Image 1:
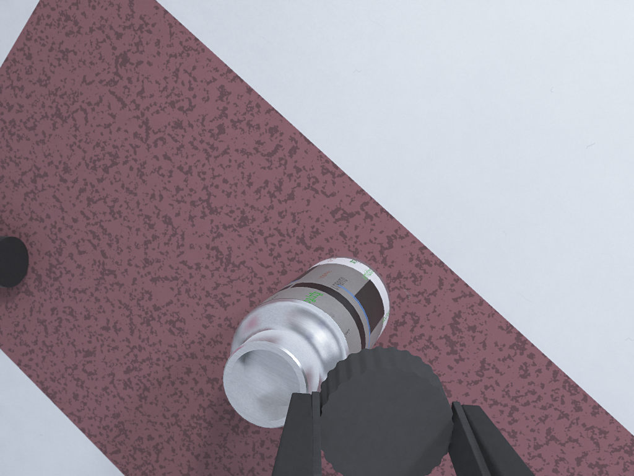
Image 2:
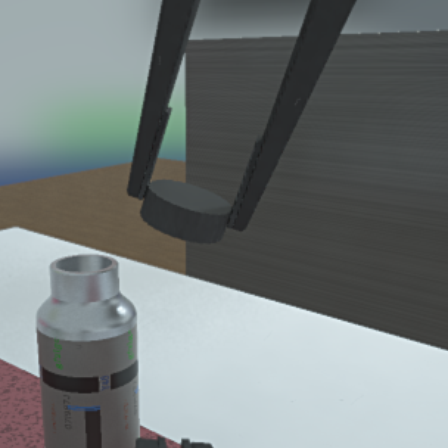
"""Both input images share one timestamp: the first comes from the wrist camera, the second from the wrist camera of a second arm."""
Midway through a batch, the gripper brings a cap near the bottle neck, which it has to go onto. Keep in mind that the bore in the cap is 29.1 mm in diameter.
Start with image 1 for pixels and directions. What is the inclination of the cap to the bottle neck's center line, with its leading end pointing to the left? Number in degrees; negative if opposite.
17

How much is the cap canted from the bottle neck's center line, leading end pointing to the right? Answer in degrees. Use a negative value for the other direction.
-17

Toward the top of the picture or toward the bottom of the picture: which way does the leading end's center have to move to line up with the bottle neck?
down

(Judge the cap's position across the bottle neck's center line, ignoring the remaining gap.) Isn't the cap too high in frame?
Yes

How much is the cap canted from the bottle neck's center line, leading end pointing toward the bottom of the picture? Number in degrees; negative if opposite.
-5

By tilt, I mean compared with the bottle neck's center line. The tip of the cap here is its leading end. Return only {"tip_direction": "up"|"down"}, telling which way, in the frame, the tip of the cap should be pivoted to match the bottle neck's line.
{"tip_direction": "down"}
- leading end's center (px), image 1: x=380, y=405
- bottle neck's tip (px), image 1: x=264, y=385
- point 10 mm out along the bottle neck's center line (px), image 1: x=252, y=398
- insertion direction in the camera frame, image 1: [0.29, -0.17, 0.94]
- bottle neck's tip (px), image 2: x=83, y=263
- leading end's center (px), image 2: x=181, y=224
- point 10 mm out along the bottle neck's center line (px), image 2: x=82, y=239
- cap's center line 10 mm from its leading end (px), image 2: x=188, y=201
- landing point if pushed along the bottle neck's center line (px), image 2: x=181, y=259
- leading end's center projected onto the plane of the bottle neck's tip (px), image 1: x=390, y=384

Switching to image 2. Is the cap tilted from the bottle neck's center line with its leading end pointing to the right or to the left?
left
